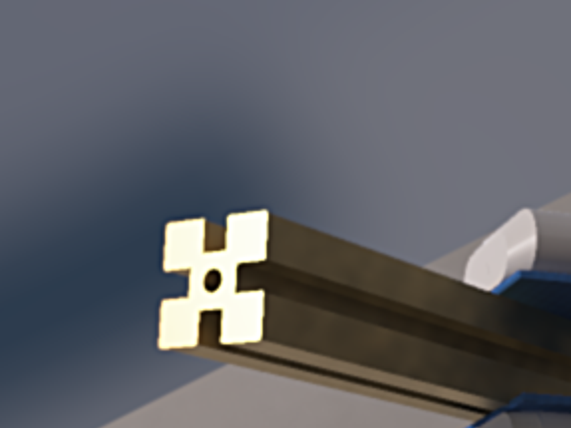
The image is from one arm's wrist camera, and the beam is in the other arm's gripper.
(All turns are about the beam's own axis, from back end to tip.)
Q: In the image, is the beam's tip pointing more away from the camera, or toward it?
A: Toward
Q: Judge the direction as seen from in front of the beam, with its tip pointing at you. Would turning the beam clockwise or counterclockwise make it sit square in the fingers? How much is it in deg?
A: Counterclockwise, 6°
